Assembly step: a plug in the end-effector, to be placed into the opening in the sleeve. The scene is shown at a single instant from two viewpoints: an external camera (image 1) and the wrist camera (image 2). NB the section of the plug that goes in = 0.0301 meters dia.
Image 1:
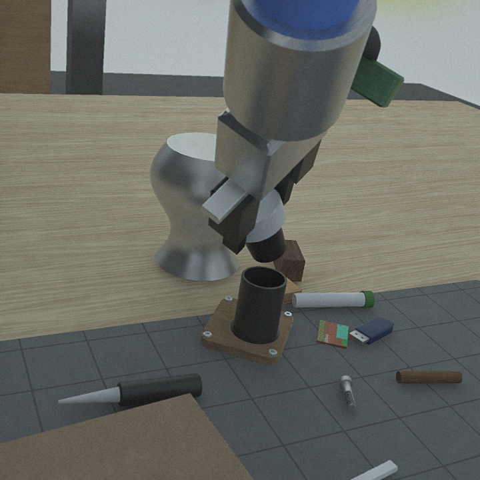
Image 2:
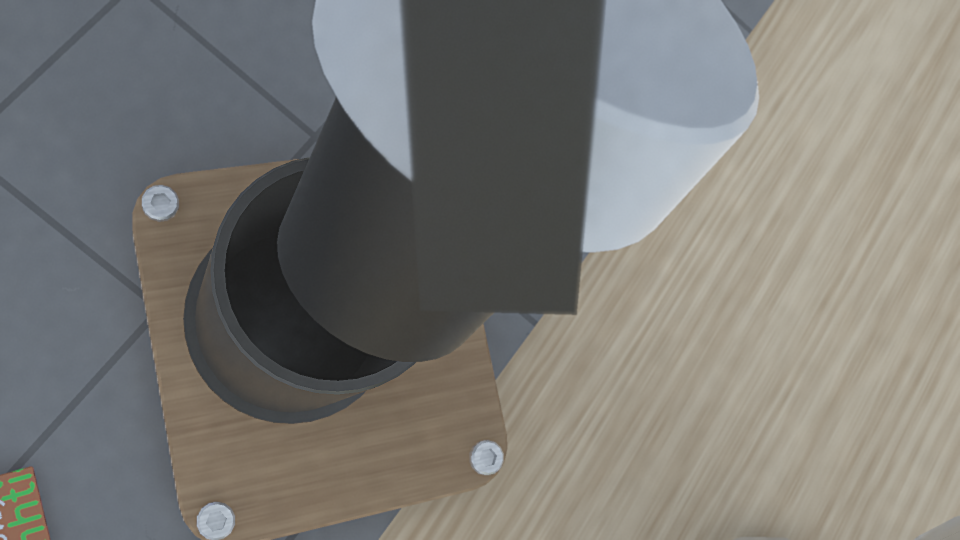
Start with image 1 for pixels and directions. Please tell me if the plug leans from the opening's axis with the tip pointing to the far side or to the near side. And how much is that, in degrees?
Far side, 23 degrees
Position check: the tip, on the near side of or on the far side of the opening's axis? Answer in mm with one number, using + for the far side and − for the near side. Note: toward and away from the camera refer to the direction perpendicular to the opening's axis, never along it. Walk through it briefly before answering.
Image 1: tip at (268, 249), opening at (264, 277)
Image 2: tip at (381, 270), opening at (336, 271)
Let g be the gap along the axis, d the offset away from image 1's camera, and s the offset to the right in image 1
s ≈ -0.5 mm
In image 1 it looks 20.8 mm out along the axis: 0.88 g + 0.47 d = 20.8
In image 2 it looks 3.9 mm across the axis (right is positive): 0.88 d - 0.47 s = 3.9
Solving: g = 21.4 mm, d = 4.2 mm
=> +4.2
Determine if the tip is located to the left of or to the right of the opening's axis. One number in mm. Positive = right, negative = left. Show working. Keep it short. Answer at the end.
Tip at (268, 249), opening at (264, 277)
Gap along the axis ≈ 21.3 mm
Pushed straight in, it lands at (264, 274)
Its miss has a component of 0.7 px left
Scale that way ≈ 1.33 px/mm
Offset = 0.7 / 1.33 = 0.5 mm
=> -0.5
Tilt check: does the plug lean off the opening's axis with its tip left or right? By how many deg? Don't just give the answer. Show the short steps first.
Tip at (268, 249)
30 mm back along its center line: (257, 221)
If it were straight, that would be at (275, 212)
The difference has a component of 16.1 px left
At about 1.4 px/mm, that's 16.1 / 1.4 = 11.5 mm
Its rear end leans asin(11.5 / 30) = 23° that way, so its tip points right
=> Right, 23 degrees
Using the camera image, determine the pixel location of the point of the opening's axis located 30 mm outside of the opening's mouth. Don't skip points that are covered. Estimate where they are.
(270, 241)
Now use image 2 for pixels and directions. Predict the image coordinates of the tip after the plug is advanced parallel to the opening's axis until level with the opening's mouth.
(349, 298)
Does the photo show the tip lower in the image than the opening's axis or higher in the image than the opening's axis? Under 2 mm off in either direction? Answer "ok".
Lower
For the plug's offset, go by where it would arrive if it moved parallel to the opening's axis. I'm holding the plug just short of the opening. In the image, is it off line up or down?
down
